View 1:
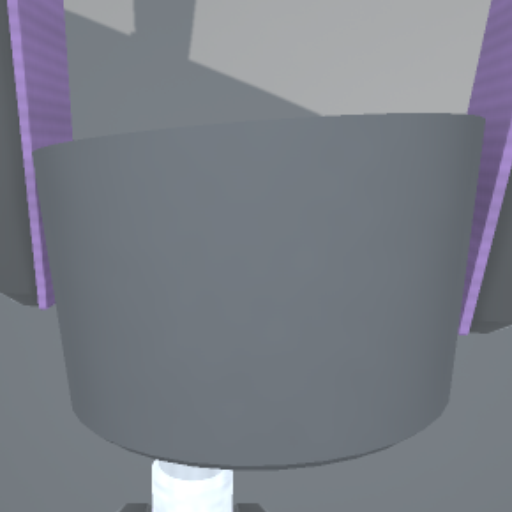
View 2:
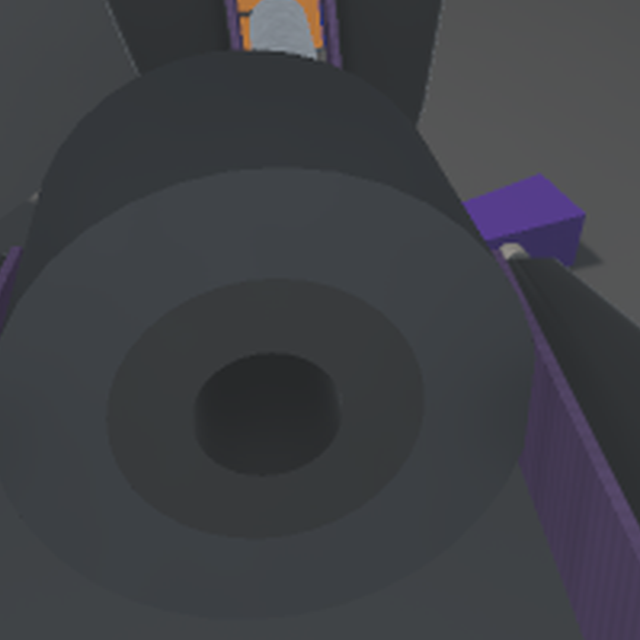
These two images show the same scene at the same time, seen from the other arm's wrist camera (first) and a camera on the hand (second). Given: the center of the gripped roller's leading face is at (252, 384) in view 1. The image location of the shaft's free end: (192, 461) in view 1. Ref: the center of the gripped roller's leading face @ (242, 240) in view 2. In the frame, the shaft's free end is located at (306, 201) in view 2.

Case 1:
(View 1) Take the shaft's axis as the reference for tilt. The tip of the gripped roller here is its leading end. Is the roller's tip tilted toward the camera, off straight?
Yes.

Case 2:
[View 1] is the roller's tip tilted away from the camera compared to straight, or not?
no

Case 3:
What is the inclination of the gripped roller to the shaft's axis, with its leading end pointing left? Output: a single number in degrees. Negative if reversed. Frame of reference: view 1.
-4

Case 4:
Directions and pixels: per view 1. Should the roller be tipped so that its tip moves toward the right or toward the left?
Its tip should move toward the left.

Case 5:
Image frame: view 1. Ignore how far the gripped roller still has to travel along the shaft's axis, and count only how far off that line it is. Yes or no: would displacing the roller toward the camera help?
No

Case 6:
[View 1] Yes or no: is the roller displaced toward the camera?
Yes

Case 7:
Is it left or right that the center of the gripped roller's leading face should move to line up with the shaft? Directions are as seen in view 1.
Left

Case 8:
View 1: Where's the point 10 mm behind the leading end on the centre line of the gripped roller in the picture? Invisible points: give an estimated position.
(250, 272)

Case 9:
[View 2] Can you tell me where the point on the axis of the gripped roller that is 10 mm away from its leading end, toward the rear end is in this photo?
(253, 316)

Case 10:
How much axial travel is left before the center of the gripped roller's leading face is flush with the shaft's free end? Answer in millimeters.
9.6 mm

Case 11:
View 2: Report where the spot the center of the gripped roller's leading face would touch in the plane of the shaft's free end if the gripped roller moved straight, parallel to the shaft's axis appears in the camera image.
(242, 187)

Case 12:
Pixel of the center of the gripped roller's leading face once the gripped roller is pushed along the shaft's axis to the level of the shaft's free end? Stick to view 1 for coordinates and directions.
(247, 473)

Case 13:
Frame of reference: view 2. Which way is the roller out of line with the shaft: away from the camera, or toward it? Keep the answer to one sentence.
It is out of line toward the camera.
